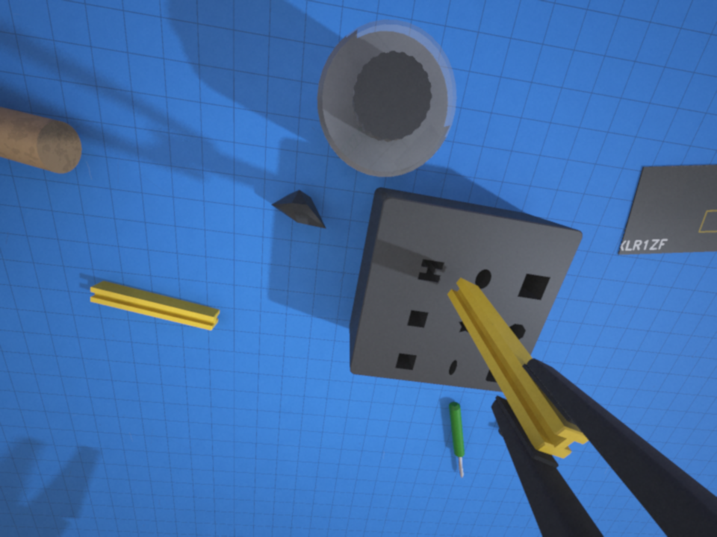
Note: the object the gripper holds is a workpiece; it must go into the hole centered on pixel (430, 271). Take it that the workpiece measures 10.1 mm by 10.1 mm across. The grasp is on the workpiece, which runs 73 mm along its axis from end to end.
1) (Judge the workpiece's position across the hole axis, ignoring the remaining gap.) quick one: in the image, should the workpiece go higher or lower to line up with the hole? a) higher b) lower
a
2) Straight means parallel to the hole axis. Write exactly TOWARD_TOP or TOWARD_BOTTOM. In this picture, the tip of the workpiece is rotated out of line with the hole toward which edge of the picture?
TOWARD_TOP
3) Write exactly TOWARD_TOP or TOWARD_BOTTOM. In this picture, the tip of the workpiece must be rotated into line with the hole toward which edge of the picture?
TOWARD_BOTTOM
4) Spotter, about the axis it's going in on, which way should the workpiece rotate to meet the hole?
Counterclockwise
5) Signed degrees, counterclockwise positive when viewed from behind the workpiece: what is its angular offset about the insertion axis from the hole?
-18
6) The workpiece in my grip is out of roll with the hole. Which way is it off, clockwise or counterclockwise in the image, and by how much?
Clockwise, by 18°.
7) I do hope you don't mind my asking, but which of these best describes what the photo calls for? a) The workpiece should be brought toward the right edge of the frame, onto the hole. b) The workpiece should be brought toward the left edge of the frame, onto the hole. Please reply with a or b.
b
